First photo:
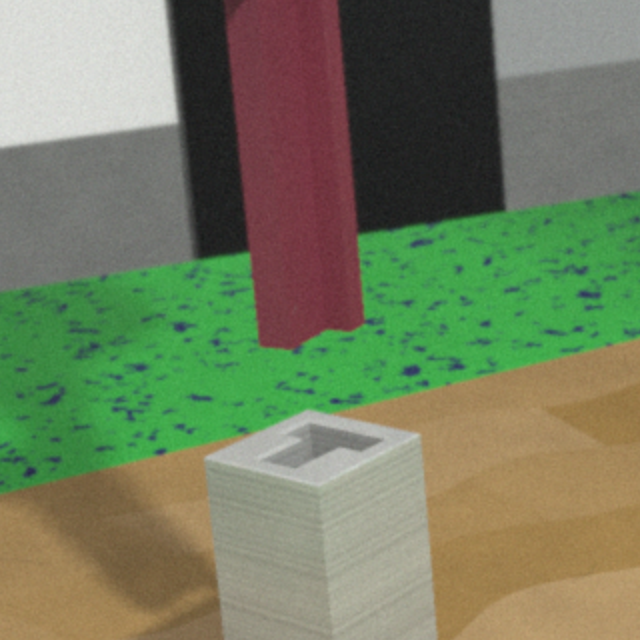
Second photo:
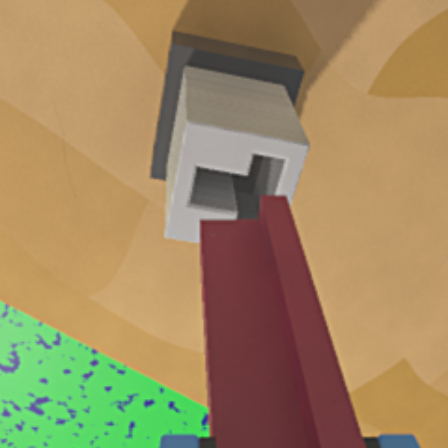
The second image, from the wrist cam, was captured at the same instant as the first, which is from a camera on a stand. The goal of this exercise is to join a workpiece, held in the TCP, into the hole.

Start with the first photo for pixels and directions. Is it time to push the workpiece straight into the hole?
No. Roll the workpiece 10.9° clockwise, as seen from its rear end. Then slide it straight in.
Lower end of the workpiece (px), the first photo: (300, 334)
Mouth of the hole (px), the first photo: (312, 444)
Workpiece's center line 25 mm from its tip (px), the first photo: (288, 211)
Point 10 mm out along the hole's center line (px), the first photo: (308, 397)
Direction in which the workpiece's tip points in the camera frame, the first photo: [0.08, 0.97, 0.24]
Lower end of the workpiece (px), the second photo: (240, 234)
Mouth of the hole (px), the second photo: (233, 193)
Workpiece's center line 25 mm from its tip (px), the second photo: (250, 293)
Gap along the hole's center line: 23 mm
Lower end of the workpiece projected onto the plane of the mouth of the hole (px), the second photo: (233, 192)
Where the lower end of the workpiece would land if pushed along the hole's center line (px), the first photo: (311, 444)
